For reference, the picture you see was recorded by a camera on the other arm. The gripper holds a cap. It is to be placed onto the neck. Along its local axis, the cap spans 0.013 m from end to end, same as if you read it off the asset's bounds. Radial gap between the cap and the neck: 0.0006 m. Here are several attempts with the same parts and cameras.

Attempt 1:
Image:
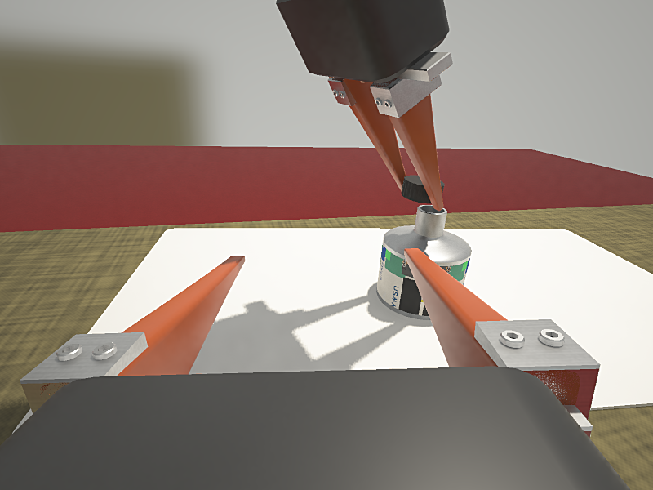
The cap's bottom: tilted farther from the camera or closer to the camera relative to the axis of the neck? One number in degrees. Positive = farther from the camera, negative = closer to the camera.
0

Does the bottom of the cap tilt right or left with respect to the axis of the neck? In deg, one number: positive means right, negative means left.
-3
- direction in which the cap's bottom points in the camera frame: [-0.11, 0.90, 0.43]
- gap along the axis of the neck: 11.8 mm

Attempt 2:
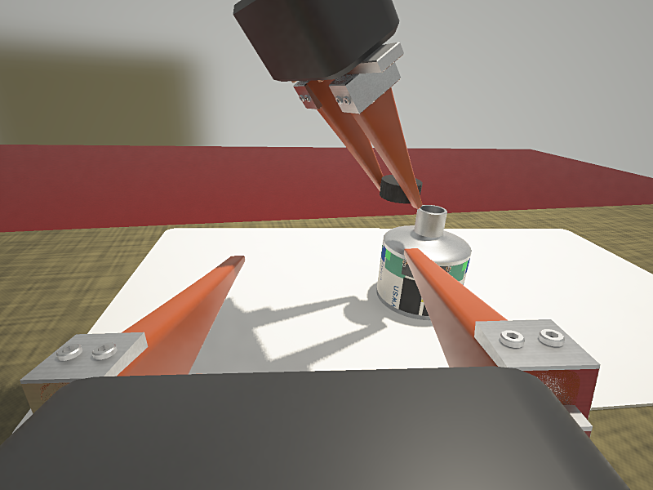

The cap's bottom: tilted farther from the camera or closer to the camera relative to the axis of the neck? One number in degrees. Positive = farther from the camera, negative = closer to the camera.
2

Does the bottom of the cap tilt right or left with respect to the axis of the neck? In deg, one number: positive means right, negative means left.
-2
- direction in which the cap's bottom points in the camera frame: [-0.07, 0.90, 0.44]
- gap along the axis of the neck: 12.3 mm

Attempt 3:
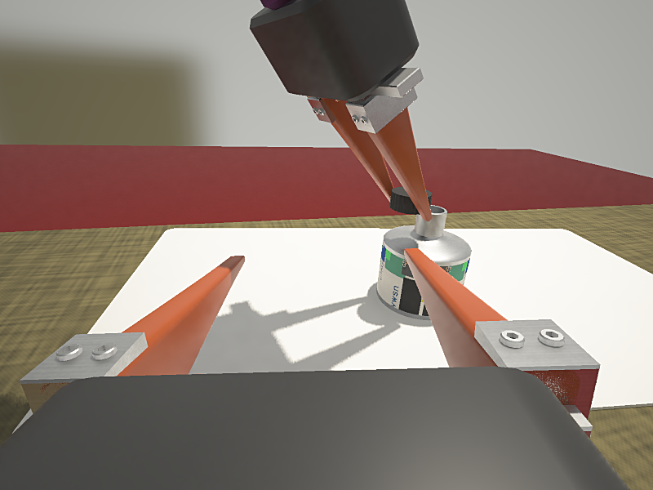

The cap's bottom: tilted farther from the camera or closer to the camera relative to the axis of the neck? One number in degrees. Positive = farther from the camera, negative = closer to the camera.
-1

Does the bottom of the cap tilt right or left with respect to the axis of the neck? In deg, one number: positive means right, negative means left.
1
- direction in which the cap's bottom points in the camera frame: [-0.04, 0.92, 0.39]
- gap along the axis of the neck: 4.3 mm

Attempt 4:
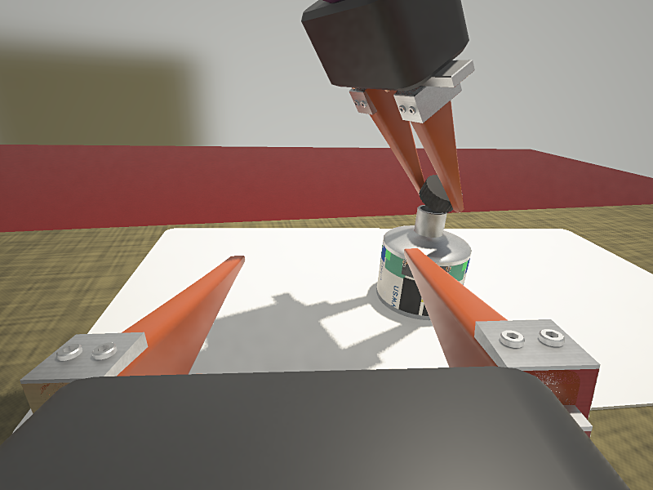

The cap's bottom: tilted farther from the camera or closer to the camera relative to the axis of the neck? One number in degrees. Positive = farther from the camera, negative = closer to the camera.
21

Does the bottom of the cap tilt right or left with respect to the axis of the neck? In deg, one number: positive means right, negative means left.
-19
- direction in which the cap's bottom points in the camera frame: [-0.25, 0.63, 0.74]
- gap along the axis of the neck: 7.7 mm

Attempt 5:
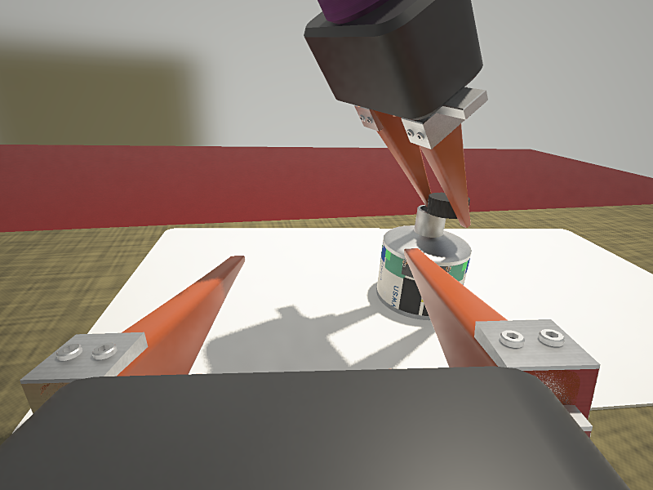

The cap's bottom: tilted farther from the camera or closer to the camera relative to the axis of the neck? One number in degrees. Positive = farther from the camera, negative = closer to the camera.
-2

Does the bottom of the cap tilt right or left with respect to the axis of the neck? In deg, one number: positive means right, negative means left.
3
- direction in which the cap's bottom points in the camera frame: [-0.02, 0.93, 0.35]
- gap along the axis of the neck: 1.1 mm

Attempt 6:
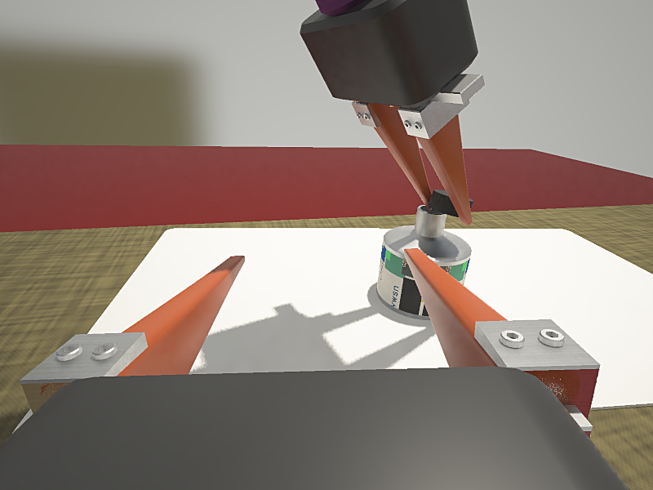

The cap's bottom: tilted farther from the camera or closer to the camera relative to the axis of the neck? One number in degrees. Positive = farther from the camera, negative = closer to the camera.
-8

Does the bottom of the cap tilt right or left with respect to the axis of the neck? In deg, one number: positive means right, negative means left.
-8
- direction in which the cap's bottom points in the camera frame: [-0.23, 0.92, 0.32]
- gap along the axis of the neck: 3.4 mm

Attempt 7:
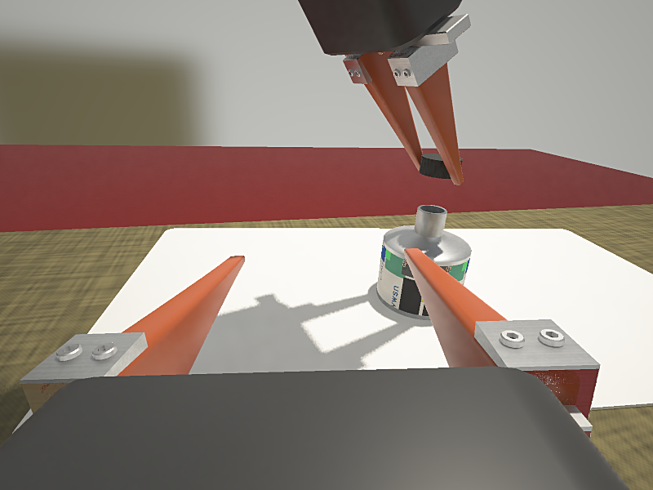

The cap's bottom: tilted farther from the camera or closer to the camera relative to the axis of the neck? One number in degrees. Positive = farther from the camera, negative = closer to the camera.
0

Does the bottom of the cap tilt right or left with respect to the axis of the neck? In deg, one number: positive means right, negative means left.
0
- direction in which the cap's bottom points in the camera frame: [-0.05, 0.91, 0.41]
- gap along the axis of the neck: 28.0 mm
